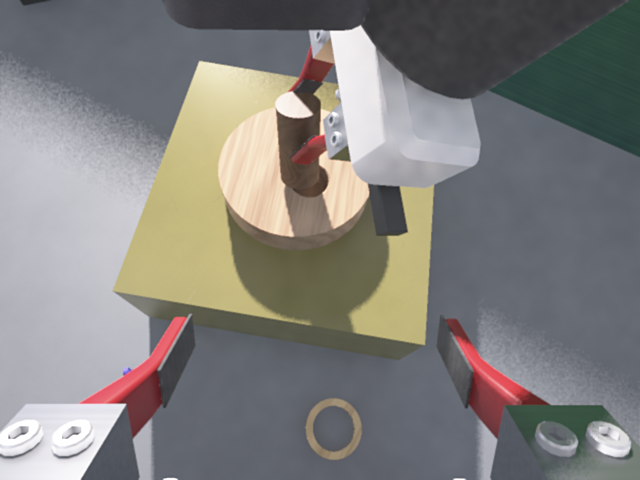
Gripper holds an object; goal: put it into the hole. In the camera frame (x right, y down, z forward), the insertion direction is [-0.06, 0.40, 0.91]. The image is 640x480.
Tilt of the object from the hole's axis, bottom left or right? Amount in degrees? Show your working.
Bottom at [299, 175]
30 mm back along its center line: [298, 129]
If it were straight, that would be at [300, 141]
The difference has a component of 2.4 px left
At about 2.1 px/mm, that's 2.4 / 2.1 = 1.1 mm
Its top leans asin(1.1 / 30) = 2° that way, so its bottom points right
Answer: Right, 2°
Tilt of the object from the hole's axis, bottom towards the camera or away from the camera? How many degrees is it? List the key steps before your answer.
Bottom at [299, 175]
30 mm back along its center line: [298, 129]
If it were straight, that would be at [300, 141]
The difference has a component of 13.0 px away from the camera
At about 1.71 px/mm, that's 13.0 / 1.71 = 7.6 mm
Its top leans asin(7.6 / 30) = 15° that way, so its bottom points towards the camera
Answer: Towards, 15°
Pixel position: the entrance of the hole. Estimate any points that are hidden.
[309, 179]
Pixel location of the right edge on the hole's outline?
[328, 180]
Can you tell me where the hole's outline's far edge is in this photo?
[310, 163]
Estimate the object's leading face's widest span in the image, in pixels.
39 px
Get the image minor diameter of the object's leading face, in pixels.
27 px
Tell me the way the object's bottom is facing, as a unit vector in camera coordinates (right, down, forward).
[-0.02, 0.62, 0.78]
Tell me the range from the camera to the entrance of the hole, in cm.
23.0 cm
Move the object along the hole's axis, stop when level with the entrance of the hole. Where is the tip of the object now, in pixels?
[299, 180]
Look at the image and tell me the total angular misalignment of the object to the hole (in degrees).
15°
